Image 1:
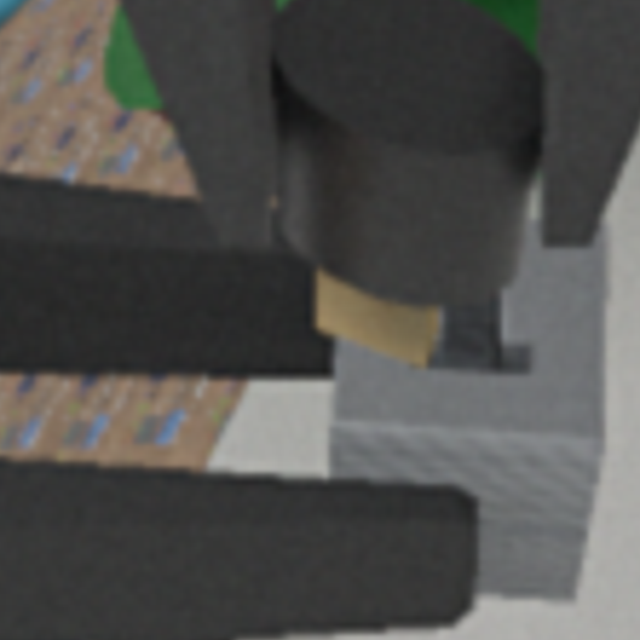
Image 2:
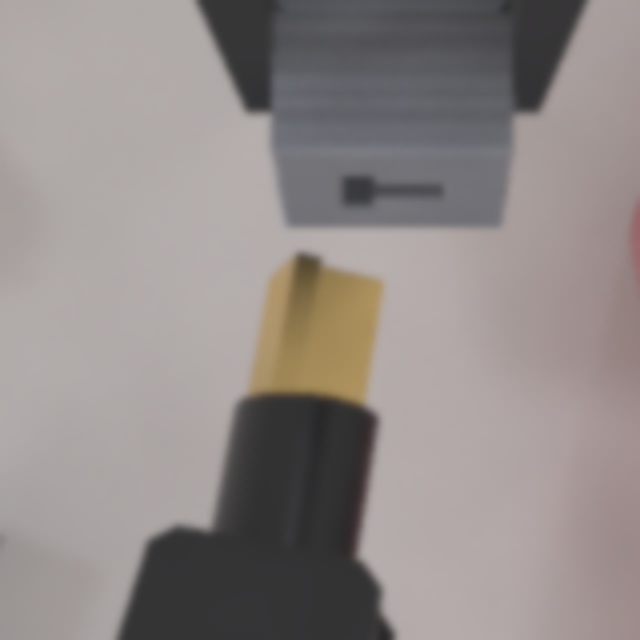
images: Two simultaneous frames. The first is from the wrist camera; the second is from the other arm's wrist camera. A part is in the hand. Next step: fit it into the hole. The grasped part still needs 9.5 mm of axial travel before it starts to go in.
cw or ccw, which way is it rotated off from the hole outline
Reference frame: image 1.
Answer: cw

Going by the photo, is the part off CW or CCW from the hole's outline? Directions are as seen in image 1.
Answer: It's off 19° CW.

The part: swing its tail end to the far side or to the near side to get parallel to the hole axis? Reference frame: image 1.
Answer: far side

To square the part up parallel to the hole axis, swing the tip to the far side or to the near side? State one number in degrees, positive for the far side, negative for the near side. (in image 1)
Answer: -9

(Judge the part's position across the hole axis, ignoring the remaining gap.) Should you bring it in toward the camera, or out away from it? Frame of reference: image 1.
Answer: Out away from it

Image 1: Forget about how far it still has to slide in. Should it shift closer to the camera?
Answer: No
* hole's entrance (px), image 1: (473, 319)
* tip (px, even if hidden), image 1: (392, 301)
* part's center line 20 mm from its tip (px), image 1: (401, 174)
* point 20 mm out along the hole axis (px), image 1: (489, 164)
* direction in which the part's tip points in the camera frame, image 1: [-0.02, 0.46, 0.89]
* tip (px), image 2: (330, 273)
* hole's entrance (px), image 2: (392, 193)
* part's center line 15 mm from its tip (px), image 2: (300, 447)
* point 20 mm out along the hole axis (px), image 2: (392, 412)
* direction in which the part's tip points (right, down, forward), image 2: [0.15, -0.90, 0.40]
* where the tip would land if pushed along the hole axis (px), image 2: (332, 169)
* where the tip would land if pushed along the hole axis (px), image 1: (387, 371)

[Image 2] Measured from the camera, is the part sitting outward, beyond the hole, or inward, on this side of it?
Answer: Inward

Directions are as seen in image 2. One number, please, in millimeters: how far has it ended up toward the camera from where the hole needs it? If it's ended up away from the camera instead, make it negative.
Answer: +6 mm
